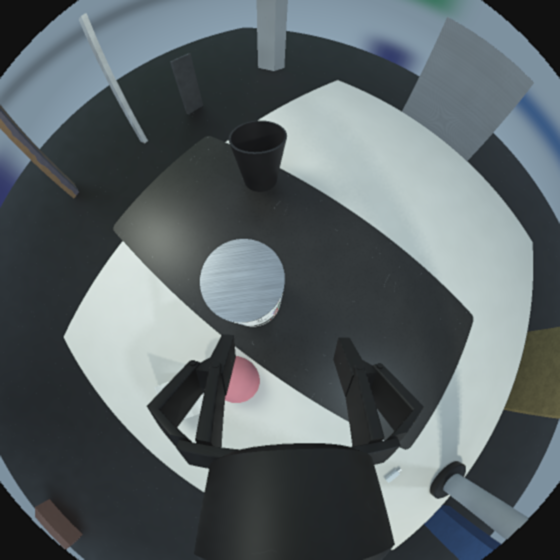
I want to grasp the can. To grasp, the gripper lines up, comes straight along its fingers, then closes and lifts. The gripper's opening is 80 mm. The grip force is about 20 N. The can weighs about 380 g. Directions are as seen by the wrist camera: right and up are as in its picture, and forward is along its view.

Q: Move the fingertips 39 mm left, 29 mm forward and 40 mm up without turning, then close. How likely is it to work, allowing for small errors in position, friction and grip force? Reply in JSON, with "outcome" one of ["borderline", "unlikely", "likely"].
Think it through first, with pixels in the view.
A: Open fingertips: (200, 293) and (286, 297)
Their height above the table: 96 mm
Way in: clear.
The fingers overlap it by 25 mm from their tips.
Width at the pads: 72 mm
Once gripped, the pads press on it about 5° from head-on.
Weight: about 380 g
Center of mass: (248, 291)
The pads can hold that.
Answer: {"outcome": "likely"}
